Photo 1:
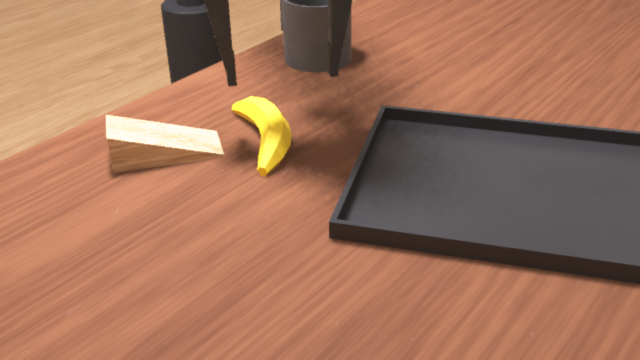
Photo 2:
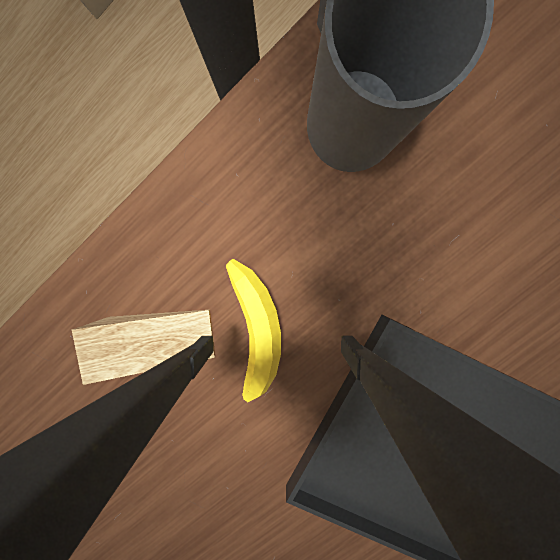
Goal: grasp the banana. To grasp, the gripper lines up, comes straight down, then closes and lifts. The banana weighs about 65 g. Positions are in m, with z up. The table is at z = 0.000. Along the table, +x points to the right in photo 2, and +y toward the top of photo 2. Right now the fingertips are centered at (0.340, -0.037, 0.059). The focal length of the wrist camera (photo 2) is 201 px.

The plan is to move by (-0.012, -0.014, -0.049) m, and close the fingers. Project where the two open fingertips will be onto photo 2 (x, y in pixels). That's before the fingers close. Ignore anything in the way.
(218, 335) and (313, 335)

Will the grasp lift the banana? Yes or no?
Yes

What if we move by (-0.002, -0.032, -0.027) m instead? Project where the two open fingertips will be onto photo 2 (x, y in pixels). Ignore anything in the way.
(223, 364) and (328, 365)

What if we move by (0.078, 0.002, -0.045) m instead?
(311, 321) and (410, 321)

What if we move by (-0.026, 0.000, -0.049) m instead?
(204, 322) and (299, 322)

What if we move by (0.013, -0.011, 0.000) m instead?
(231, 358) and (357, 358)

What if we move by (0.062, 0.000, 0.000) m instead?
(298, 344) and (427, 344)
